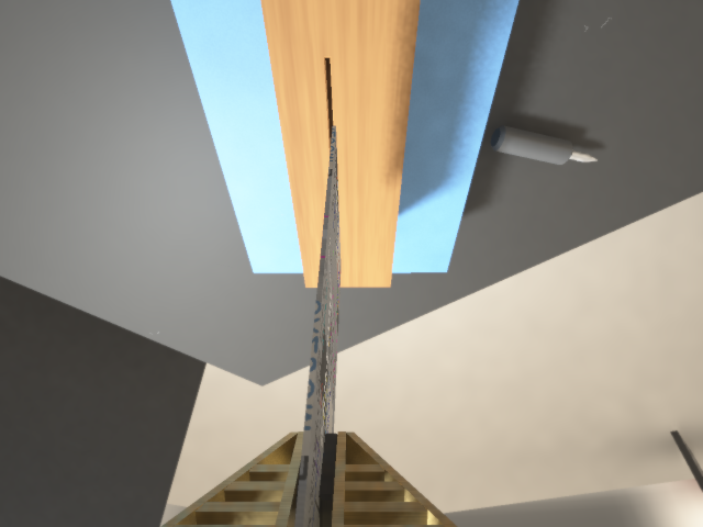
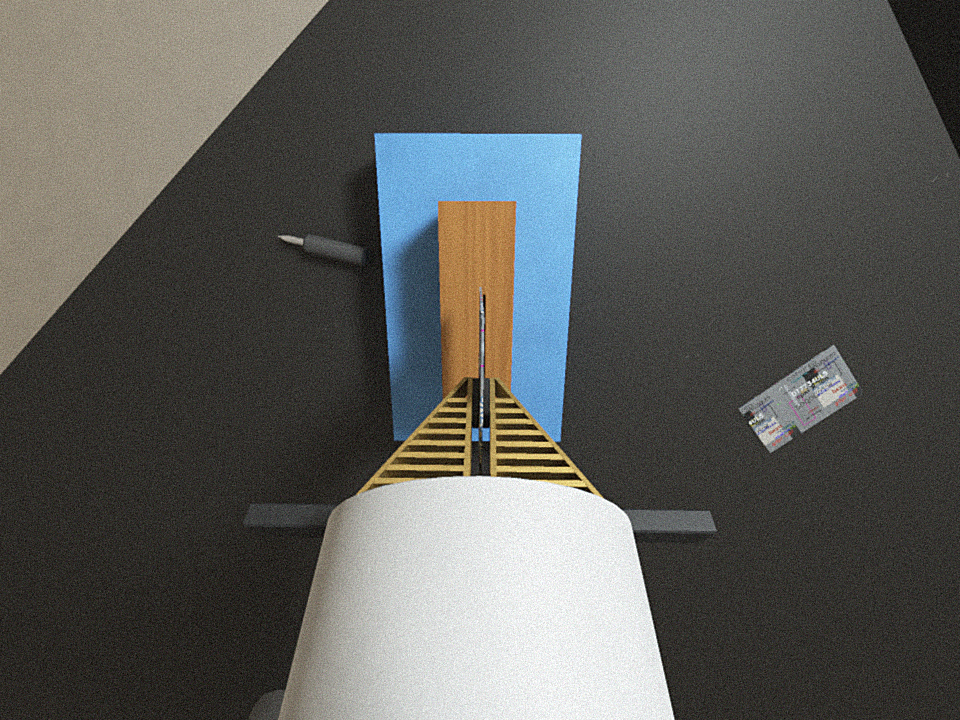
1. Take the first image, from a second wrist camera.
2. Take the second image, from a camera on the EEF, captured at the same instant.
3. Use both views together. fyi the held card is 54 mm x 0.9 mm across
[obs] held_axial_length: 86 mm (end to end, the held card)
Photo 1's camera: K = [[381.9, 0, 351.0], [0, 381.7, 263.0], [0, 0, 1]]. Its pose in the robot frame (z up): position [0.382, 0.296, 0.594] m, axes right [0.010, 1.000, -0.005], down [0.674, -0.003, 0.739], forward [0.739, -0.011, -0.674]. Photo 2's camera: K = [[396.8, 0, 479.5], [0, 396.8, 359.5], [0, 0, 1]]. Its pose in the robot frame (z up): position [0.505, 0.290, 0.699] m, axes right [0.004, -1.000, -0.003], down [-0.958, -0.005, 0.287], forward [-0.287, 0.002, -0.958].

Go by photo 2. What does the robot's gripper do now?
Shift the held card 2 mm right and 7 mm toward the bottom of the picture. Then guide it straight in.
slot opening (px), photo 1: (332, 145)
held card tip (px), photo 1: (337, 208)
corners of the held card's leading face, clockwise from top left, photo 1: (332, 130), (336, 130), (341, 264), (338, 264)
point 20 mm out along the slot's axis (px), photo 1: (329, 180)
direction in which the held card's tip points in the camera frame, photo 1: [0.01, -0.74, 0.67]
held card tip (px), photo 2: (479, 340)
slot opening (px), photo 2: (483, 342)
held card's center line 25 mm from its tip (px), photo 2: (480, 353)
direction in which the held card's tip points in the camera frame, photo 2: [-0.01, -0.28, 0.96]
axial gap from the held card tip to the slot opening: 24 mm
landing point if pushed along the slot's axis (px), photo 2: (479, 330)
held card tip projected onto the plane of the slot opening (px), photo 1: (339, 163)
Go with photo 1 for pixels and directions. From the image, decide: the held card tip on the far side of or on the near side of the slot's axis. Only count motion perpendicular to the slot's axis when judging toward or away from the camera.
far side
